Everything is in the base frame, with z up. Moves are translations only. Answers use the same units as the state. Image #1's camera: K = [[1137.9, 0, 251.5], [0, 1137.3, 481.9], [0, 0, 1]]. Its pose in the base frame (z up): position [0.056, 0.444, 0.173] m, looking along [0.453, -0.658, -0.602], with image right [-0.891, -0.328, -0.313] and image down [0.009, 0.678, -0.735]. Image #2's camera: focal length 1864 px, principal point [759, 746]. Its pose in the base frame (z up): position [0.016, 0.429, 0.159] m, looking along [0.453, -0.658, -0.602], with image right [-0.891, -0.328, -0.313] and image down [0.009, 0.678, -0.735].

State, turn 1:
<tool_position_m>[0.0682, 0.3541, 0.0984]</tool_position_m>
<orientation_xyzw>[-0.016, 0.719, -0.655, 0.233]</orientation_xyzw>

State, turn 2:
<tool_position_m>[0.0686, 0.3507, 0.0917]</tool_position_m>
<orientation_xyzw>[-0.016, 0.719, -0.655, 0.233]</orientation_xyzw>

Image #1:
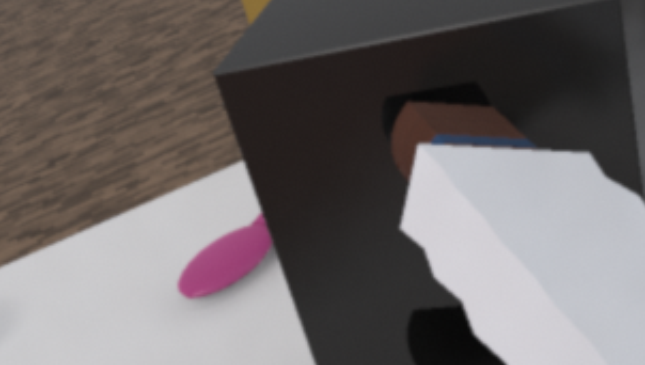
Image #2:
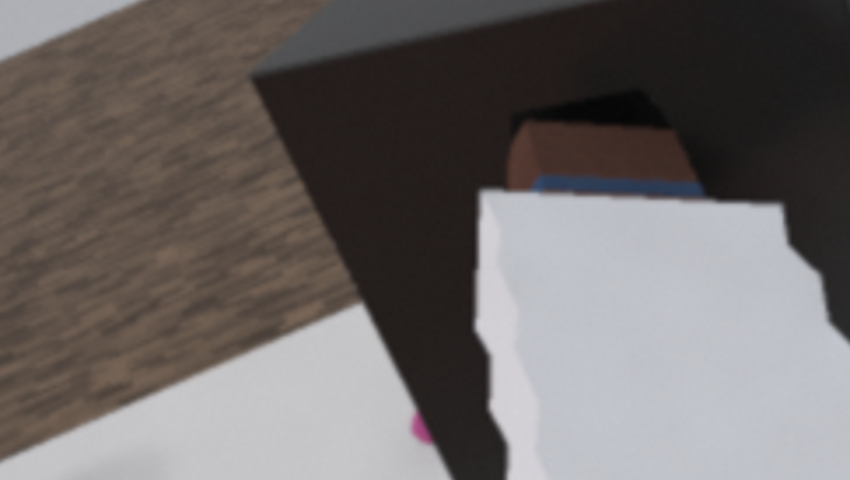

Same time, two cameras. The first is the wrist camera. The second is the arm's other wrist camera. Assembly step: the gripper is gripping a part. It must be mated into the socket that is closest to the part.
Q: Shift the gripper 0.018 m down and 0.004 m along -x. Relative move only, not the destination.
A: [-0.0040, 0.0000, -0.0180]

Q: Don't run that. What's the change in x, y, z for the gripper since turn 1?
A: [0.0004, -0.0034, -0.0067]
